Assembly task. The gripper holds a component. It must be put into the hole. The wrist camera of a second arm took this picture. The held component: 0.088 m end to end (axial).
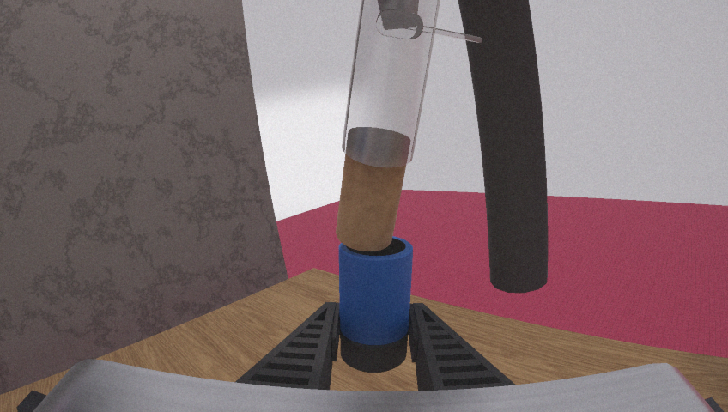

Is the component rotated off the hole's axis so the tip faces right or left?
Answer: Left
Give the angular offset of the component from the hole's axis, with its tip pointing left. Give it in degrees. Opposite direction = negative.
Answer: 7.5
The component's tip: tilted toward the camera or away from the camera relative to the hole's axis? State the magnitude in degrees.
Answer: 11.0° away
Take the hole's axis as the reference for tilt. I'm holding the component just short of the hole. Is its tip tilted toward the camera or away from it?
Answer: Away from the camera.
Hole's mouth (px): (375, 245)
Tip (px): (363, 237)
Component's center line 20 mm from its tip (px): (377, 149)
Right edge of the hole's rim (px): (405, 245)
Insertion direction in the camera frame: [-0.01, 0.97, 0.24]
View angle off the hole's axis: 70.5°
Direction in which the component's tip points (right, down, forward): [-0.14, 0.90, 0.42]
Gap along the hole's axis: 2.2 mm
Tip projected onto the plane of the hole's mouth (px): (363, 246)
